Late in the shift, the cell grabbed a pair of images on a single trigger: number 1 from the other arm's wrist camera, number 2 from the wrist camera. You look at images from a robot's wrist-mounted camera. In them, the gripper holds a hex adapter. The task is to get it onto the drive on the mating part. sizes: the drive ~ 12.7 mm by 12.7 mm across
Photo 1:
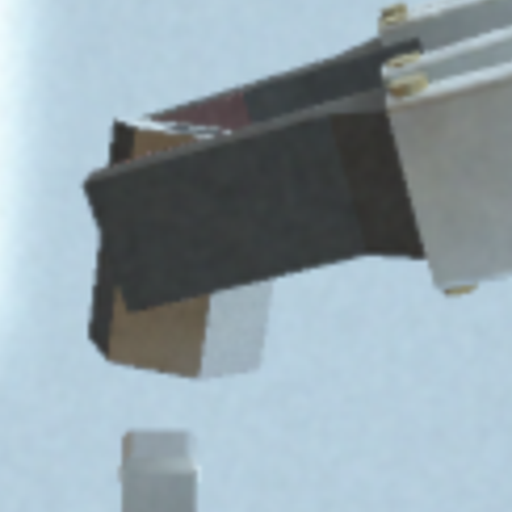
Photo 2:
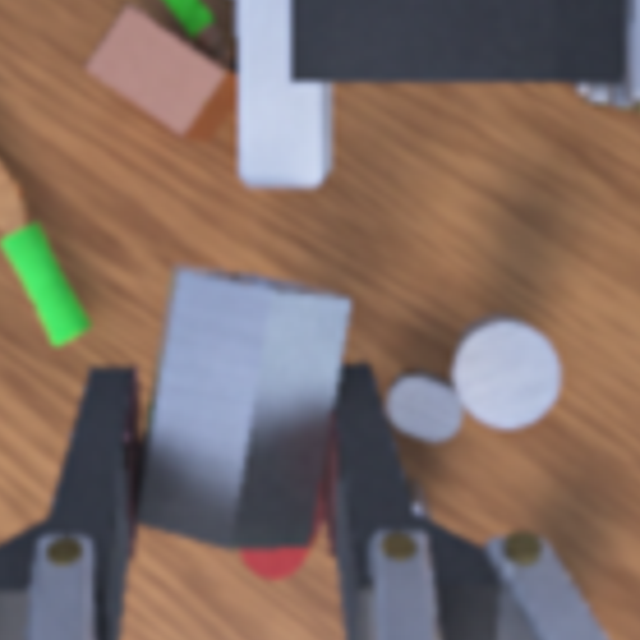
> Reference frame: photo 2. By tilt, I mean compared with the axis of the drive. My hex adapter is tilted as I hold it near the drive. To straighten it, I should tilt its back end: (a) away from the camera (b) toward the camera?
a

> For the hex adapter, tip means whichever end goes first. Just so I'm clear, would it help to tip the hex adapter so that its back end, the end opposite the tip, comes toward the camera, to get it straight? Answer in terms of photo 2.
No

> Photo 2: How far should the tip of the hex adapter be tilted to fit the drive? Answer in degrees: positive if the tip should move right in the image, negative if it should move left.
-9.9°

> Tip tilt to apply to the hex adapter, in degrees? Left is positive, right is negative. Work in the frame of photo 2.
+9.9°

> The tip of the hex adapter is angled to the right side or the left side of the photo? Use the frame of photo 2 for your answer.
It is angled to the right side.

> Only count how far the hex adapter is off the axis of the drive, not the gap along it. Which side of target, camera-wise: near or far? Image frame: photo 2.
Near.

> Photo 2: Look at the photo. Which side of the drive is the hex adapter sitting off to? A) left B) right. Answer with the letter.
A
